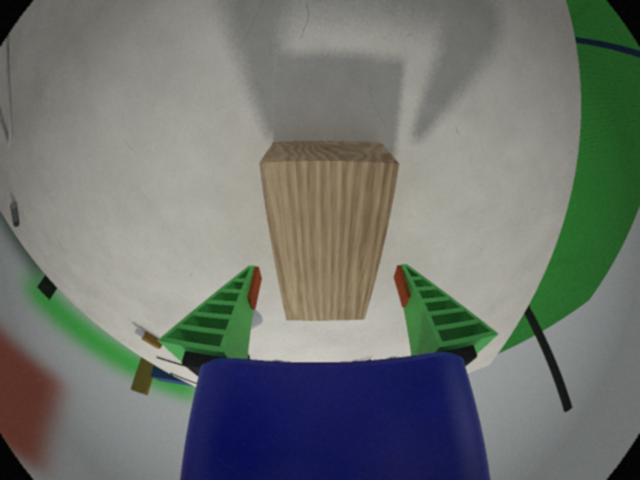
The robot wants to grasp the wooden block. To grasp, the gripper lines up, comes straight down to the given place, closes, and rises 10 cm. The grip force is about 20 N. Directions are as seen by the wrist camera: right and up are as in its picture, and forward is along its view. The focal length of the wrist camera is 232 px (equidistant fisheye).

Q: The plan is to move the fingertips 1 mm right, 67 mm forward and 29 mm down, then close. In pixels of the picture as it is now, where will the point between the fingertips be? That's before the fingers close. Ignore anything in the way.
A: (327, 296)

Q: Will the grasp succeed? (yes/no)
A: yes

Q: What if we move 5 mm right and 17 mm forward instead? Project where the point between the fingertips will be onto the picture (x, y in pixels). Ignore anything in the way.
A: (335, 268)

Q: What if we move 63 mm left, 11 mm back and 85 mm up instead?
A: (215, 118)
